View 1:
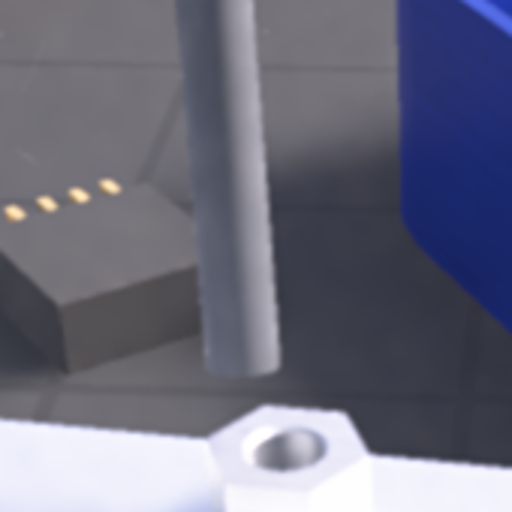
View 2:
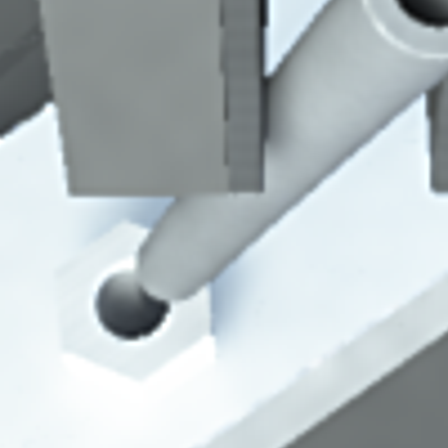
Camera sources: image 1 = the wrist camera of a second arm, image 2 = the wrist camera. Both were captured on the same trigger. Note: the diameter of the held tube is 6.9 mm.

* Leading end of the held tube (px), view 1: (243, 367)
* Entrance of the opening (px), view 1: (286, 448)
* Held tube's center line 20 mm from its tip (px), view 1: (226, 158)
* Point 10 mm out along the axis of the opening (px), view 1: (280, 359)
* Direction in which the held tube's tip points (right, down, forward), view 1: [0.04, 0.94, 0.32]
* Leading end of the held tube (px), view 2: (173, 264)
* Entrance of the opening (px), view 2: (132, 301)
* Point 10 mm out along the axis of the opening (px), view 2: (121, 269)
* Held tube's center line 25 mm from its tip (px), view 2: (219, 213)
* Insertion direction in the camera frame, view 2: [0.00, 0.09, 1.00]
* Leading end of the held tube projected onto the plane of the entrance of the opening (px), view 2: (179, 289)
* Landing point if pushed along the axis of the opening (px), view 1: (248, 435)
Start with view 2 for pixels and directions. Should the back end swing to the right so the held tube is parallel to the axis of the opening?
No
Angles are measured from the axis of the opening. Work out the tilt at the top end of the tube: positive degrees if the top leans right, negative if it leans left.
+9°
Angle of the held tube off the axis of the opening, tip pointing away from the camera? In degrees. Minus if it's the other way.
12
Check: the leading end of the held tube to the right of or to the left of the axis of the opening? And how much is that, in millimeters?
4.6 mm right
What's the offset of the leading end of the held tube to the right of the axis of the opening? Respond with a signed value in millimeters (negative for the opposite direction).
4.6
